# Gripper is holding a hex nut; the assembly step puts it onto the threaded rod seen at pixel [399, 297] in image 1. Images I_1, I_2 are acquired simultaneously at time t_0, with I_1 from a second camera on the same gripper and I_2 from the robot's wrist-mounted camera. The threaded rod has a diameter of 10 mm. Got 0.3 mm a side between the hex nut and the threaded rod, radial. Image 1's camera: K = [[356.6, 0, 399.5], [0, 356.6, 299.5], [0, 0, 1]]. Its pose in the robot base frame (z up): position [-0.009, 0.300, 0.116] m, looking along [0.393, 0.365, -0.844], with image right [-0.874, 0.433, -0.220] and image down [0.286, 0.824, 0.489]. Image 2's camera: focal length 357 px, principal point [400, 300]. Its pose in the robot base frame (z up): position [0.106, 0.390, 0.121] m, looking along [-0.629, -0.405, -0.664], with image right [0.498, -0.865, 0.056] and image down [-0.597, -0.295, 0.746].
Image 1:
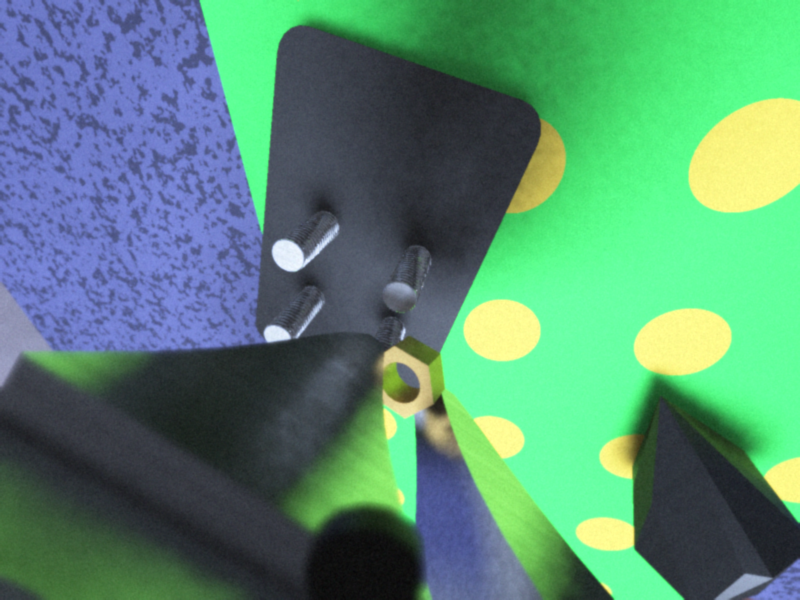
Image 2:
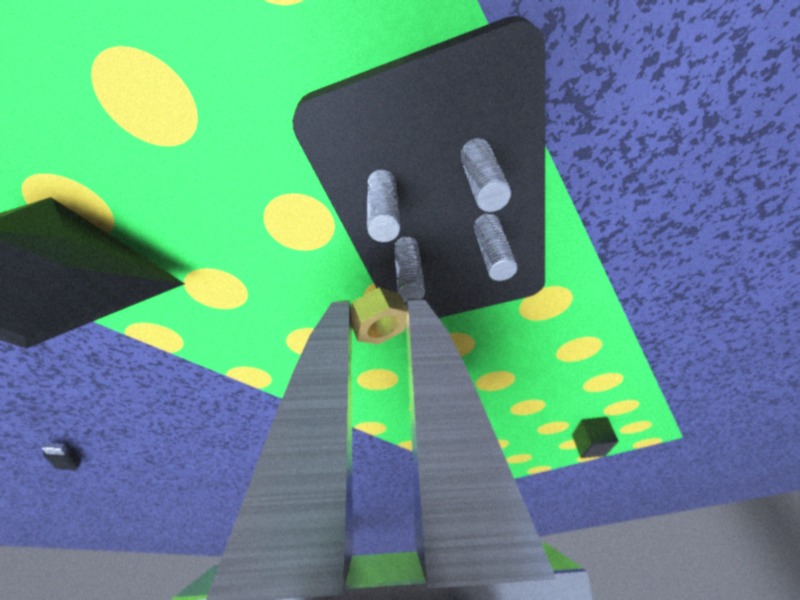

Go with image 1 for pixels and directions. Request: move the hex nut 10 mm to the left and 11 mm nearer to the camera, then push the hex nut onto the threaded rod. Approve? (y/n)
No. Swing the hex nut's tail end 17° to the right and 10° further from the camera, pivoting on its leading end. Then make that move, and slide it straight on.
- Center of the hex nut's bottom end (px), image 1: [414, 369]
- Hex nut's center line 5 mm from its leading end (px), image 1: [406, 376]
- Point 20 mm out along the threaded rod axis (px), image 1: [379, 341]
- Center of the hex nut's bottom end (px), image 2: [374, 306]
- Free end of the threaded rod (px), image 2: [411, 294]
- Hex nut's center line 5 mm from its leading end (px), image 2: [379, 318]
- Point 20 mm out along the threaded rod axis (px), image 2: [416, 339]
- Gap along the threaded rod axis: 12 mm
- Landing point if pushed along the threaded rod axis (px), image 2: [373, 280]
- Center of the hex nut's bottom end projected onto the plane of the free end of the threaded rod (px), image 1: [422, 342]
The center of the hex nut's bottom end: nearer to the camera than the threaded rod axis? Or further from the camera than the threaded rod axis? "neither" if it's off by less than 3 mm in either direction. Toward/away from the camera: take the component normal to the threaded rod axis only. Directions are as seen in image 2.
Nearer
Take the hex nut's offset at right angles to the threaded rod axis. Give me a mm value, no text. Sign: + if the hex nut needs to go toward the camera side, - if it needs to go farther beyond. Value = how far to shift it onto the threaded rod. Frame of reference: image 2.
-8
